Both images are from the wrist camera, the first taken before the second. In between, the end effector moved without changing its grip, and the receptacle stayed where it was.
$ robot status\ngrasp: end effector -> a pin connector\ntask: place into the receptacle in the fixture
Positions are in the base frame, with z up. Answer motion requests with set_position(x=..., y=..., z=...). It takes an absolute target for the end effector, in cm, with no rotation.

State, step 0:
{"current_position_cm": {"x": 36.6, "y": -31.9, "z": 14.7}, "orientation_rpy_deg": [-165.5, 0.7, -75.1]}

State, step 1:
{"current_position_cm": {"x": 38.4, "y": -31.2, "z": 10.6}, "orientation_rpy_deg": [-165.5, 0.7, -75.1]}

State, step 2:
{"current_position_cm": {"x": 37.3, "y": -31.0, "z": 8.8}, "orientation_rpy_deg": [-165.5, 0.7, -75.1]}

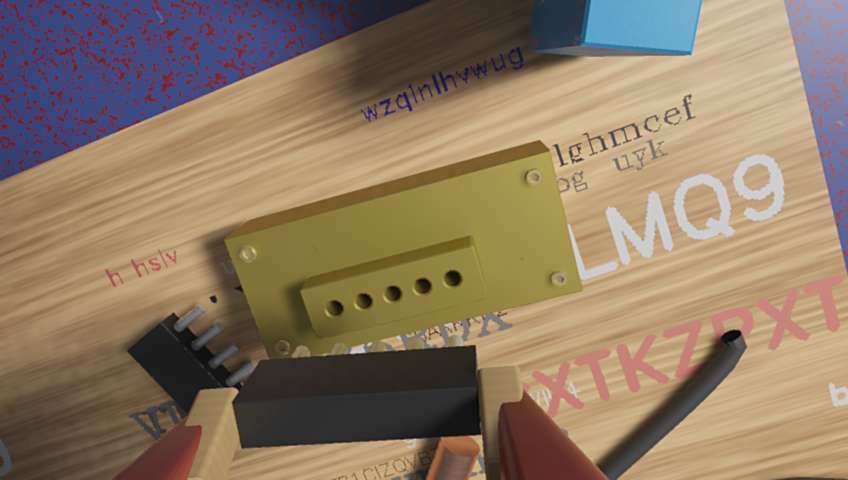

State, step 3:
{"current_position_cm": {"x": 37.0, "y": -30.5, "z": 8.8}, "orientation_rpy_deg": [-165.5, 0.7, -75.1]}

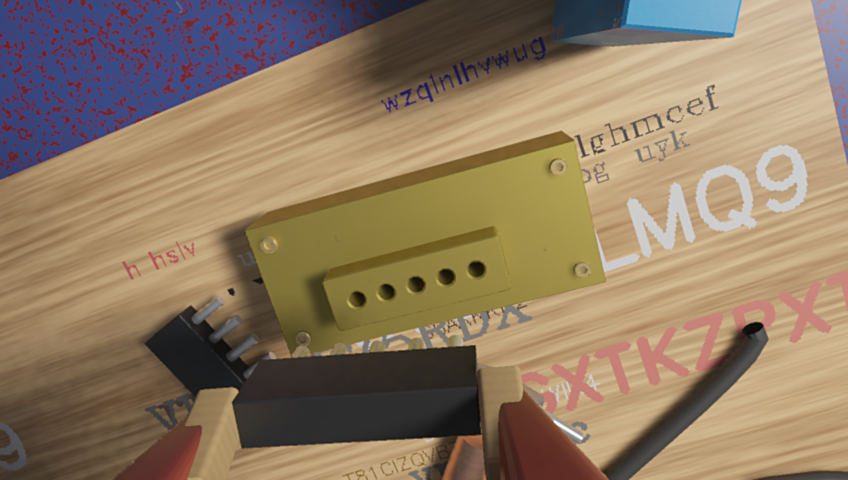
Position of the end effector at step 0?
{"x": 36.6, "y": -31.9, "z": 14.7}

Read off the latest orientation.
[-165.5, 0.7, -75.1]

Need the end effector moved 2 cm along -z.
set_position(x=37.0, y=-30.5, z=6.8)
